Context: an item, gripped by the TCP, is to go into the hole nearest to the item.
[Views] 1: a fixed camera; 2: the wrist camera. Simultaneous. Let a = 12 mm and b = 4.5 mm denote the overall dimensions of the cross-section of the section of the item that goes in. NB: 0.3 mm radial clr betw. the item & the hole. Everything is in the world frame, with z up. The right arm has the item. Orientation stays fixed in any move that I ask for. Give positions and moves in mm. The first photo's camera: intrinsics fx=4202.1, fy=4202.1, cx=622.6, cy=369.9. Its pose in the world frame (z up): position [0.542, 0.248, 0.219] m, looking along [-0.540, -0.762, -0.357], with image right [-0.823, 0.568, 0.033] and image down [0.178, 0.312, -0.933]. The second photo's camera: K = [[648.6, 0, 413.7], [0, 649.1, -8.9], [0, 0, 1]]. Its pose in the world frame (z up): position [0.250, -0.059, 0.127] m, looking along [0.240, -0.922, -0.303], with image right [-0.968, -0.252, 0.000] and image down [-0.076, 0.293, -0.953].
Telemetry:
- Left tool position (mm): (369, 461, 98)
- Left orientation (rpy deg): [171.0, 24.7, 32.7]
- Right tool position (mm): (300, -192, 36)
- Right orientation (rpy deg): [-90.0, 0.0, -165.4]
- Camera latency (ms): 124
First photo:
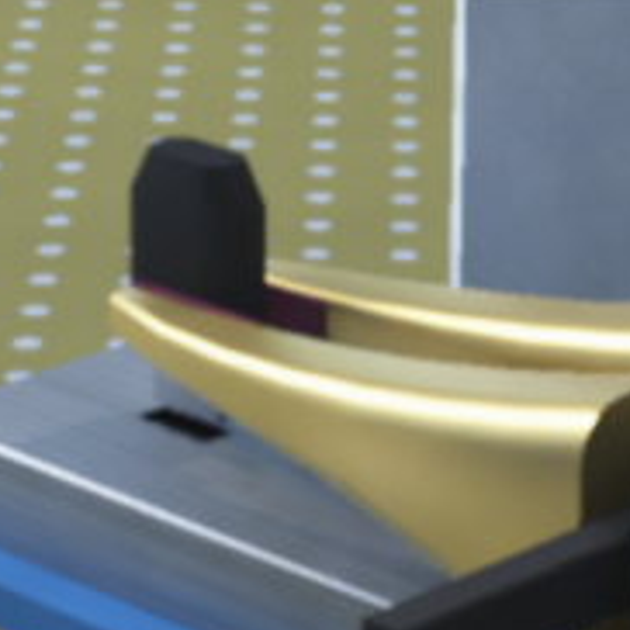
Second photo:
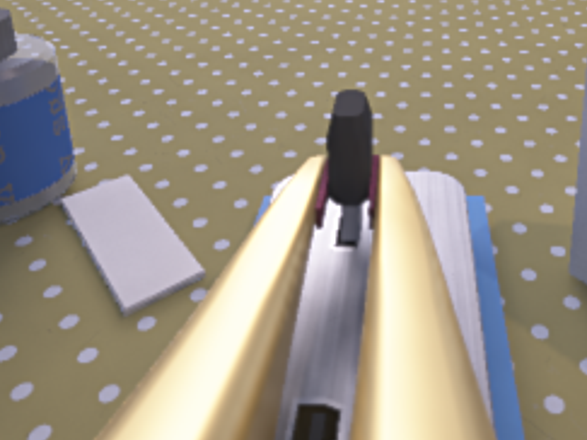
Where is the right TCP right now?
(300, -192, 36)
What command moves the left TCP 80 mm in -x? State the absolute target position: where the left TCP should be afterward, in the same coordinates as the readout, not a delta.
(289, 461, 98)
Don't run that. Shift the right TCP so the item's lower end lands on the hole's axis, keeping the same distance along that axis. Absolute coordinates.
(302, -192, 36)
